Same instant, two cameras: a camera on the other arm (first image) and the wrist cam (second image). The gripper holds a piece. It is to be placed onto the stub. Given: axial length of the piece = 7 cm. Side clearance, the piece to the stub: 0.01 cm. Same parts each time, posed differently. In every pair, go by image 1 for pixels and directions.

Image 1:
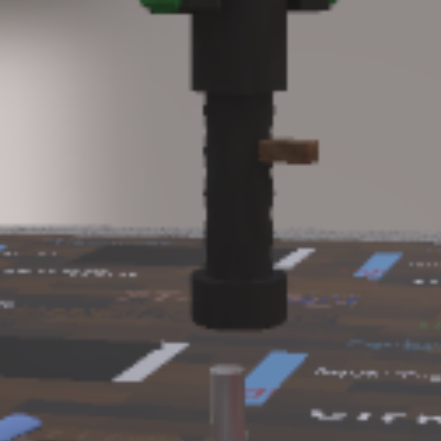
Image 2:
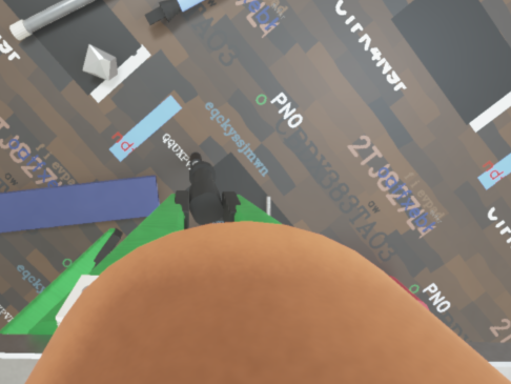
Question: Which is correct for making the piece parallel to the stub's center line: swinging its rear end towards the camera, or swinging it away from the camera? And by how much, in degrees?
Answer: Away, 2 degrees
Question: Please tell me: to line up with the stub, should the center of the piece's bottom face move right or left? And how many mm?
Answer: Left, 2.6 mm
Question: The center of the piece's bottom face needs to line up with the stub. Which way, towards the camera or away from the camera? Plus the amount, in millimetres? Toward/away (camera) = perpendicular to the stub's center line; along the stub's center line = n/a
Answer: Towards, 2.1 mm
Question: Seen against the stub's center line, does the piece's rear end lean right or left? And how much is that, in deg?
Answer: Right, 1 degree
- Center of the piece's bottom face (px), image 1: [239, 319]
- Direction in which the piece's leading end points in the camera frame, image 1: [-0.01, 0.97, 0.26]

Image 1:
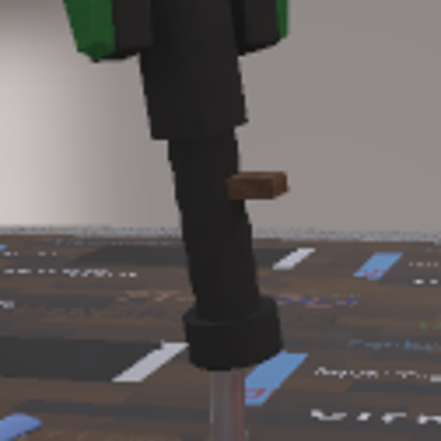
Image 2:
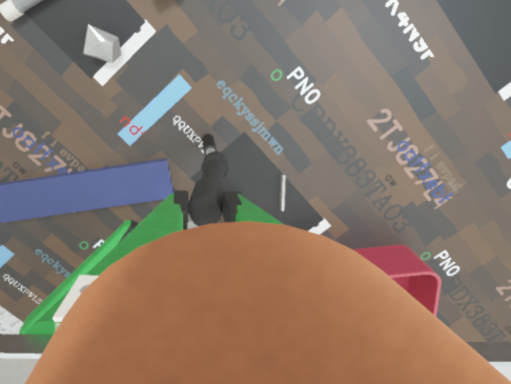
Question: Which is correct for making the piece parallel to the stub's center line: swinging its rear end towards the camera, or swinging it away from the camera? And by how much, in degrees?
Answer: Away, 5 degrees
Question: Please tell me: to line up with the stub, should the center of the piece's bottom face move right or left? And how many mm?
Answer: Left, 2.0 mm
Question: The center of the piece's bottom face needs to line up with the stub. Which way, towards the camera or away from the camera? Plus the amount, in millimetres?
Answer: Towards, 1.0 mm
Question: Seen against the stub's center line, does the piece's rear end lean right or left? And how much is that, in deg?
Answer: Left, 8 degrees
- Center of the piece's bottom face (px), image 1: [236, 354]
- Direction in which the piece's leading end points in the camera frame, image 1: [0.14, 0.94, 0.32]

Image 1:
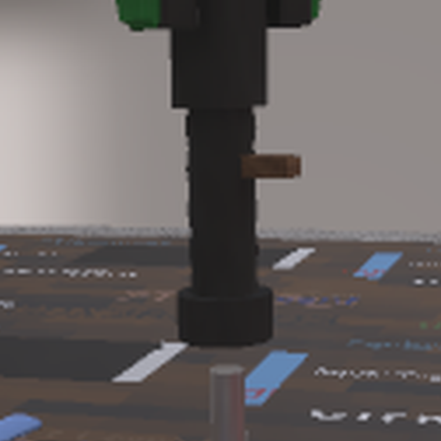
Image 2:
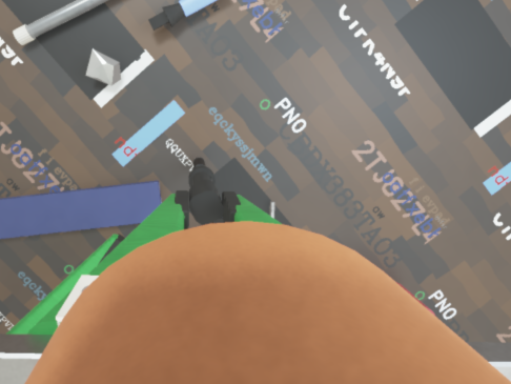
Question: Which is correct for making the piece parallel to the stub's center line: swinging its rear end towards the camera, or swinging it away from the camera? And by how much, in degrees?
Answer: 0 degrees
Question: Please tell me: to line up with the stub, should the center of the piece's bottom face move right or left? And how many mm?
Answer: 0.0 mm
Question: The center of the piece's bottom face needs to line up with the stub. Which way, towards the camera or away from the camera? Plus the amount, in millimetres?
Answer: 0.0 mm
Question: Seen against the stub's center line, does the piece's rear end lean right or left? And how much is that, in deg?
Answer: 0 degrees
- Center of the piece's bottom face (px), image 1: [225, 337]
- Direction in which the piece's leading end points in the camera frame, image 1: [0.01, 0.97, 0.22]

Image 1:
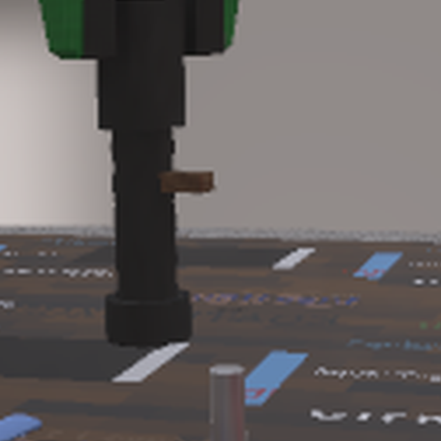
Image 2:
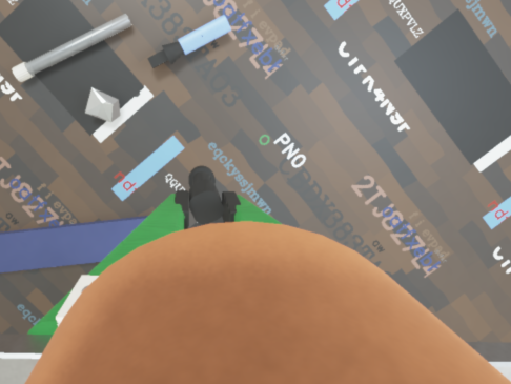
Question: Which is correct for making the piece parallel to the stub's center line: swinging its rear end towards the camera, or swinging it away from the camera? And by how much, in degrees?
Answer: 0 degrees
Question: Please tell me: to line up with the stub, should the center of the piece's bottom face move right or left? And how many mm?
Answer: Right, 15.0 mm
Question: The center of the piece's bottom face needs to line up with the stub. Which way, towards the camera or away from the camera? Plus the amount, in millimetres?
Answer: Towards, 25.6 mm
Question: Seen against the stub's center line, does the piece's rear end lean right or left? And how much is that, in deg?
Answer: 0 degrees
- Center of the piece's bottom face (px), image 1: [149, 337]
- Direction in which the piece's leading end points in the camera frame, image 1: [0.01, 0.97, 0.22]

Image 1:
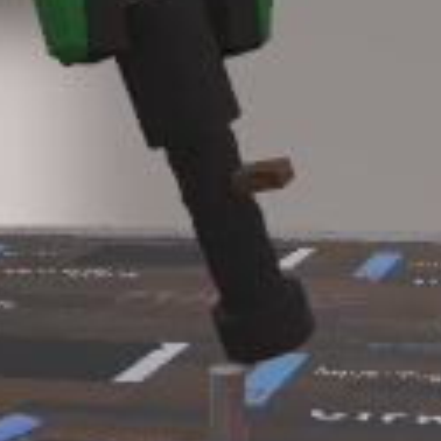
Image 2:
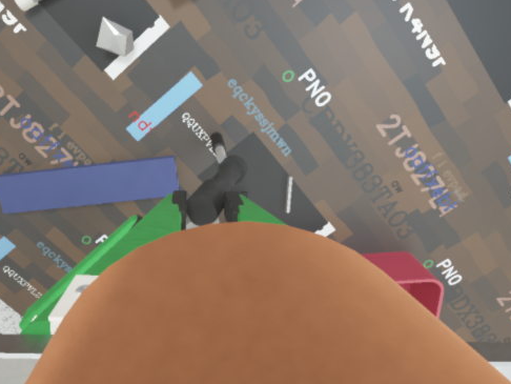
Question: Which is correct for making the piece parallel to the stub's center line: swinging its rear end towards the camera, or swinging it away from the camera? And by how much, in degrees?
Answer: Away, 11 degrees
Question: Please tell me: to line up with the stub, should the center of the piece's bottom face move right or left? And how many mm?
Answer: Left, 8.5 mm
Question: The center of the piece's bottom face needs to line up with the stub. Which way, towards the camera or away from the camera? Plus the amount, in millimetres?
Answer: Towards, 1.3 mm
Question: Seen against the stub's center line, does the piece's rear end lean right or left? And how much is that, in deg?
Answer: Left, 18 degrees
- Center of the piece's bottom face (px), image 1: [271, 339]
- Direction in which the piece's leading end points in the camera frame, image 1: [0.30, 0.86, 0.40]

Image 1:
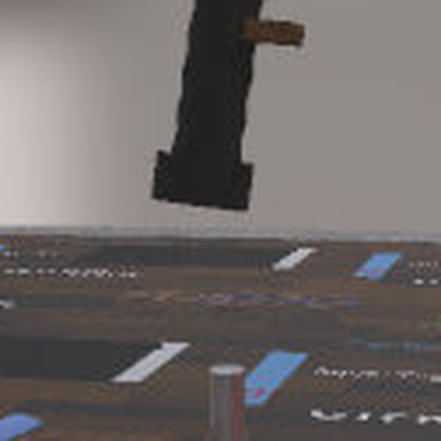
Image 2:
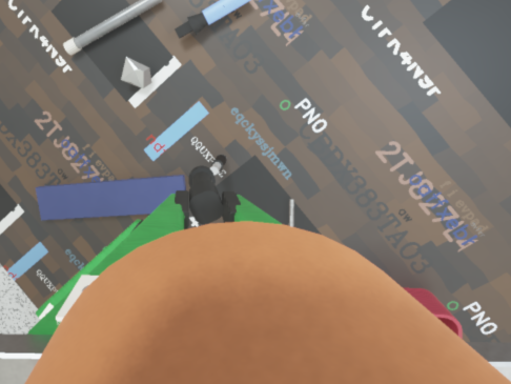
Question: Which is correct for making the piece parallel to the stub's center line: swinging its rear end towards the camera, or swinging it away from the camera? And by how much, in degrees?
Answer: Towards, 6 degrees
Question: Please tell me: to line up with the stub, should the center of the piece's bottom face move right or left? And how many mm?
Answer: Right, 4.2 mm
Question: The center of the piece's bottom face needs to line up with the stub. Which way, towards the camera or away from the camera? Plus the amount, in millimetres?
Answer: Away, 2.1 mm
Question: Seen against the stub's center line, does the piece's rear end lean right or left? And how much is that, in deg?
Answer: Right, 9 degrees
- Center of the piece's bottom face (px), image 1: [199, 205]
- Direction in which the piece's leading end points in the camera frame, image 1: [-0.14, 0.98, 0.11]
